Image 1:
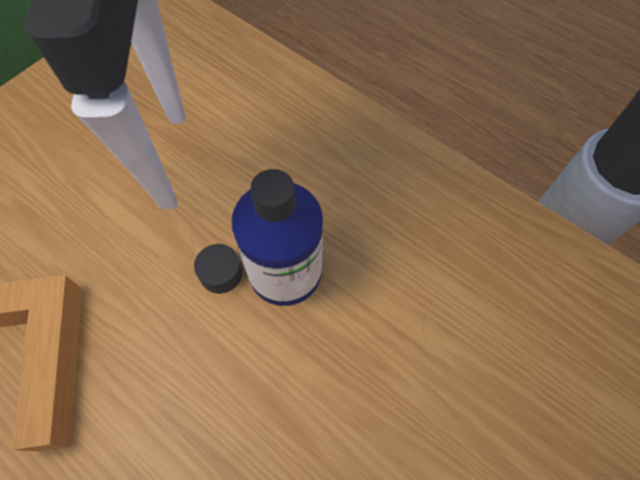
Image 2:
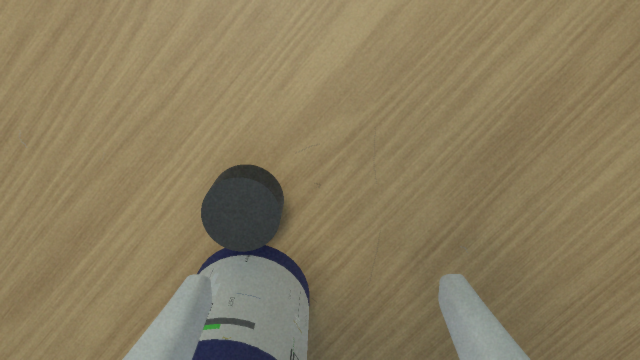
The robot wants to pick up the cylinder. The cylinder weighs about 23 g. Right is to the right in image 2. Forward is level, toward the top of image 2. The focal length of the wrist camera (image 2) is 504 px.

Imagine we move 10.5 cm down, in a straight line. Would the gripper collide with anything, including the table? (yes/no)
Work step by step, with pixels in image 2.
Path of the gripper's tip: (325, 290) to (324, 180)
Height above the table: 11.8 cm to 1.3 cm
After 9.6 cm, a finger hits the cylinder at (253, 179).
Answer: yes
